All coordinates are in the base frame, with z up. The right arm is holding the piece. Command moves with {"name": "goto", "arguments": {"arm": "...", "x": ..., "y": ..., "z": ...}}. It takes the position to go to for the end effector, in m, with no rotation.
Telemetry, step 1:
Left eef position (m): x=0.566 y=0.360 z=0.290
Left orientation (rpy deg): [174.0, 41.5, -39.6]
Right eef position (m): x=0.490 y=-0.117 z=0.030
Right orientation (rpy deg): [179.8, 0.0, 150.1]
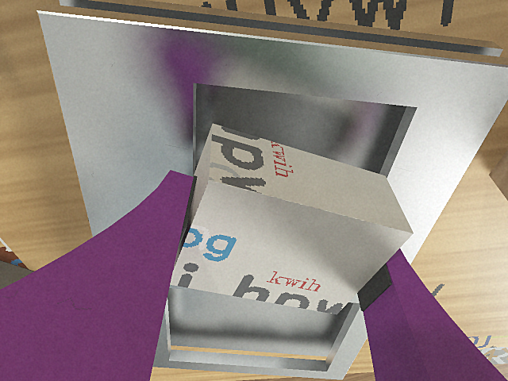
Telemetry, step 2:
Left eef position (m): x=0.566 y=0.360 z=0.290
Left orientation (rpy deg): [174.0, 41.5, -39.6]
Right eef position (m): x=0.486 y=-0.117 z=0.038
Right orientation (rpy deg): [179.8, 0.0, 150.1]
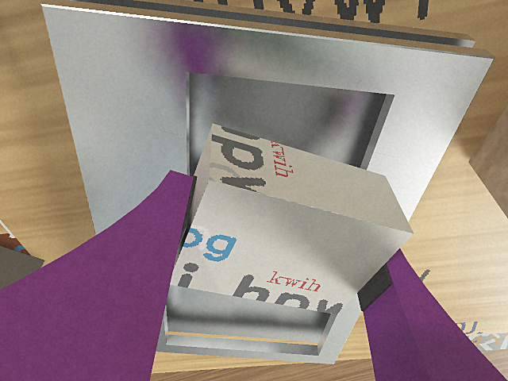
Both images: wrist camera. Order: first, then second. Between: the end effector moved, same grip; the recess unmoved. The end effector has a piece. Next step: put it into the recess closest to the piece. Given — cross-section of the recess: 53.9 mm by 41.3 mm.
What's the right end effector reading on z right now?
0.038
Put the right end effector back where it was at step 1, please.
{"name": "goto", "arguments": {"arm": "right", "x": 0.490, "y": -0.117, "z": 0.030}}
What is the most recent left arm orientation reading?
[174.0, 41.5, -39.6]
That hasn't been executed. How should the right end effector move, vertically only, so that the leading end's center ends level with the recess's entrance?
{"name": "goto", "arguments": {"arm": "right", "x": 0.486, "y": -0.117, "z": 0.024}}
